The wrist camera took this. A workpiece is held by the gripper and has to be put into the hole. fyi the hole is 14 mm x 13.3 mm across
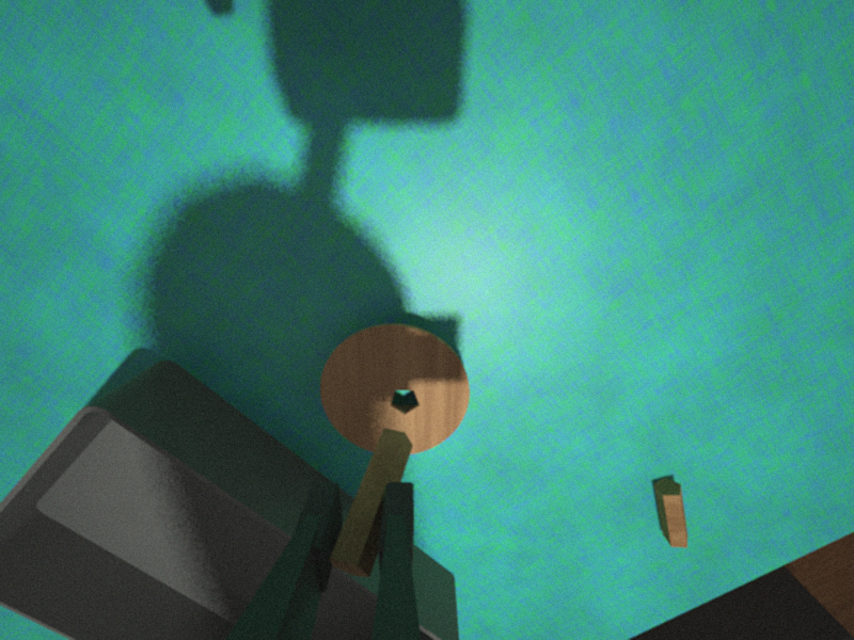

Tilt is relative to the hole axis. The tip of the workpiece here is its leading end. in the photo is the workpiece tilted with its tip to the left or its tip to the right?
right
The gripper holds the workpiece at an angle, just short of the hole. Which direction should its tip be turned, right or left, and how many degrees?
Left, 12 degrees
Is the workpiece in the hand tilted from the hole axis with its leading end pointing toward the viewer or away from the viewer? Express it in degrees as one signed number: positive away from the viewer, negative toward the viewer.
-23
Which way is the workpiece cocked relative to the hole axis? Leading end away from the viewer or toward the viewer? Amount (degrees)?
Toward, 23°
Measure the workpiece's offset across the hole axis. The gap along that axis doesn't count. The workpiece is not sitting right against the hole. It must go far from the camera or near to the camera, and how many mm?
Far from the camera, by 8.5 mm.
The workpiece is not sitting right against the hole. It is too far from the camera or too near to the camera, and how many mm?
Too near to the camera, by 8.5 mm.
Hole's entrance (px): (404, 401)
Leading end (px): (395, 438)
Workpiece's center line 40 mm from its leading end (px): (348, 566)
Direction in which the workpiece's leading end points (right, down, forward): [0.26, -0.63, 0.73]
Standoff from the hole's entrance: 37.8 mm
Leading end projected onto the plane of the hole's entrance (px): (402, 385)
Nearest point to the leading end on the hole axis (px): (398, 457)
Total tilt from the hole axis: 26°
